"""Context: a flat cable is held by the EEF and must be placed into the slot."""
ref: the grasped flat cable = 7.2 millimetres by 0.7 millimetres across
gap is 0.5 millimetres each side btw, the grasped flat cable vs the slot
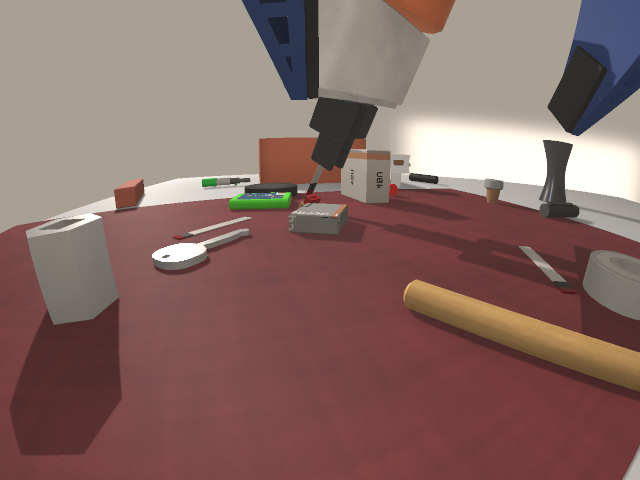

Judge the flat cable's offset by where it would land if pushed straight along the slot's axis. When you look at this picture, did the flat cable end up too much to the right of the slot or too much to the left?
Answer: left

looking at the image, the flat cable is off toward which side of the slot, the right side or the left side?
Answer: the left side

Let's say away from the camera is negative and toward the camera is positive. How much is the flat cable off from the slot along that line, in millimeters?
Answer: +7.1 mm
